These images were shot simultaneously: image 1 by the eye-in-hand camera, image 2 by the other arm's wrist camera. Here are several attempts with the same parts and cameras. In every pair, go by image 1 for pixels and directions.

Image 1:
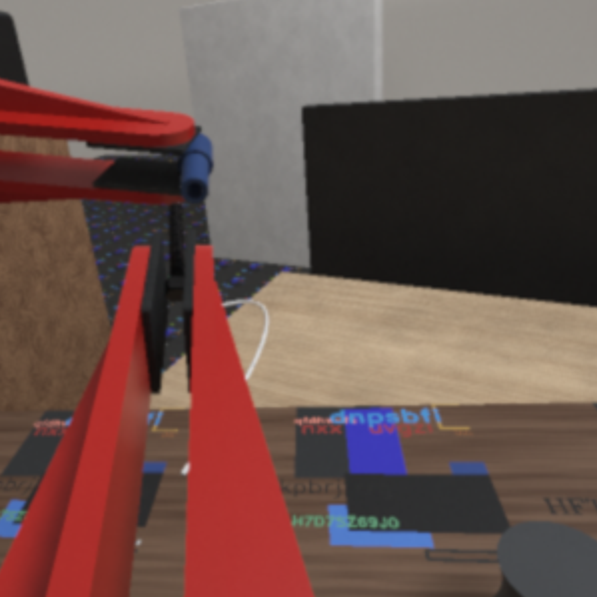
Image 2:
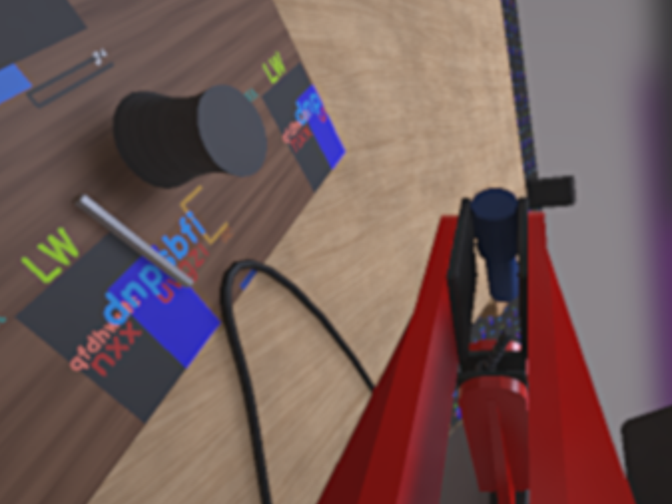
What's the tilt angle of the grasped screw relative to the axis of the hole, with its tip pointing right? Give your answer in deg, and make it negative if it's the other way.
-4

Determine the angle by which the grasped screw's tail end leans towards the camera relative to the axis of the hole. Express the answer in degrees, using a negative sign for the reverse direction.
-20

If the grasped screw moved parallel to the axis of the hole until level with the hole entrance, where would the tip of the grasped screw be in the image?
(177, 187)

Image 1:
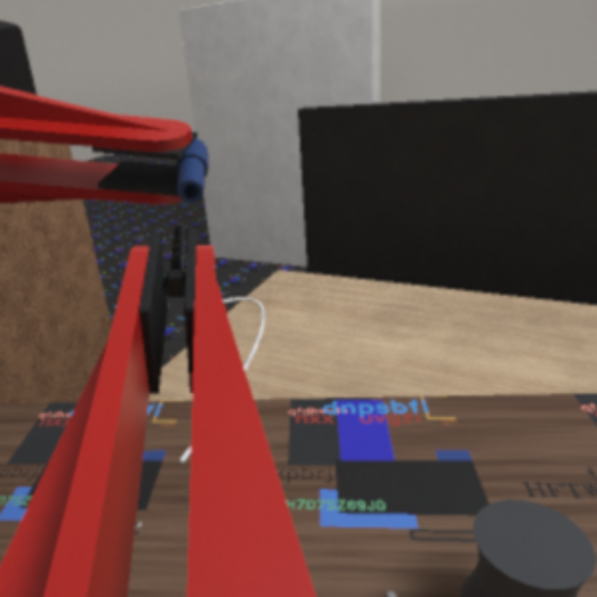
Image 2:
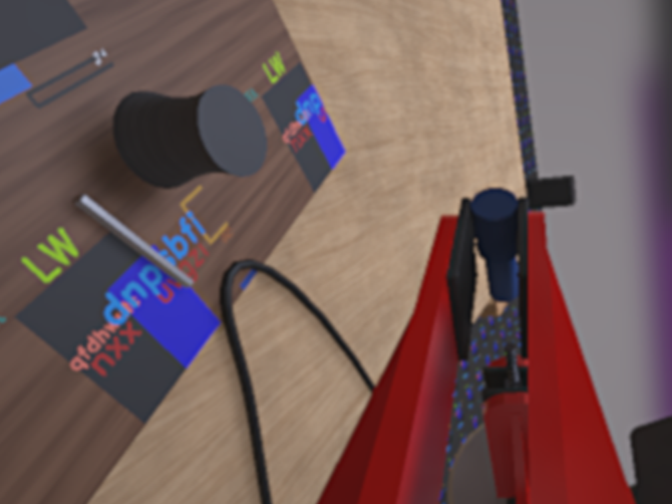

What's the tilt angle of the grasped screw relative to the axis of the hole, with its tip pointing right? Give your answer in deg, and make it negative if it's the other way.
0

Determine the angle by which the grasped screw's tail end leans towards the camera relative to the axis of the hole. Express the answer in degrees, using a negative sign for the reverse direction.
0

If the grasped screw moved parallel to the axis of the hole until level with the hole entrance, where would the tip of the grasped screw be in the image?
(183, 190)

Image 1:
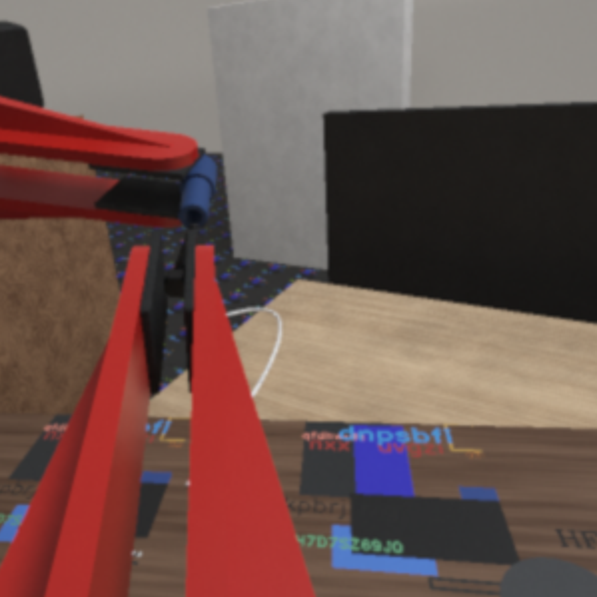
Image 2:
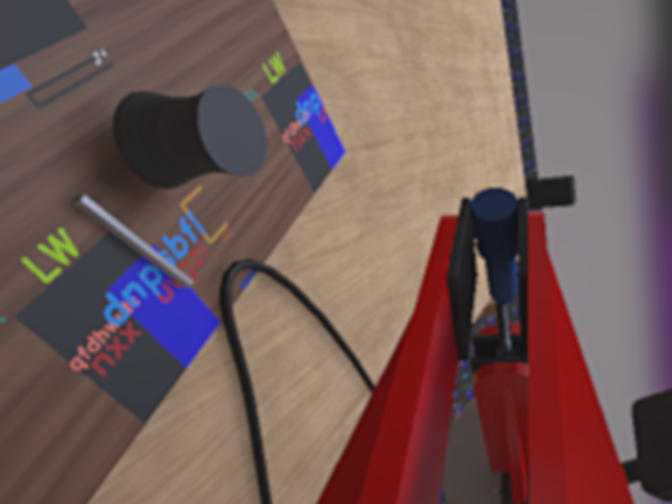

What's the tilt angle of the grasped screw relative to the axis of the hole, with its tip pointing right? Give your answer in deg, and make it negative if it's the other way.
5

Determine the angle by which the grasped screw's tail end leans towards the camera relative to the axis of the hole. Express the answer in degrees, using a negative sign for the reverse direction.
-1

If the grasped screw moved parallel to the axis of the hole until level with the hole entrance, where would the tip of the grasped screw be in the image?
(196, 220)
